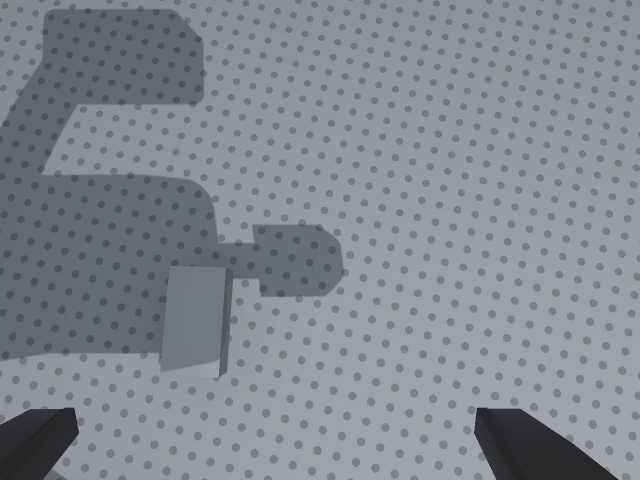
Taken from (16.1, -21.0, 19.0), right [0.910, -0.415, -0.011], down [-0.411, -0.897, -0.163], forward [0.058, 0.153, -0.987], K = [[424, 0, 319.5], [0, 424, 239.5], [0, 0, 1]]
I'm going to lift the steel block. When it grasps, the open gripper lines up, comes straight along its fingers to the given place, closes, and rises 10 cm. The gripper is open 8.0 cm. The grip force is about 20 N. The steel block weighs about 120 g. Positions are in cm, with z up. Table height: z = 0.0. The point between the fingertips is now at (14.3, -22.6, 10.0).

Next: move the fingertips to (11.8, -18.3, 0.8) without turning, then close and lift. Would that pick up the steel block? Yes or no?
Yes

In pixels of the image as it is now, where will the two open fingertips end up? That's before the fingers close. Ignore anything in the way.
(113, 295) and (300, 294)

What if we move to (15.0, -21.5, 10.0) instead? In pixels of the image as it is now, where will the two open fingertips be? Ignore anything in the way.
(92, 356) and (479, 356)

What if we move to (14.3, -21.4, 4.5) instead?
(160, 344) and (400, 343)

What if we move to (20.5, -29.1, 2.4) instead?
(417, 465) and (639, 465)
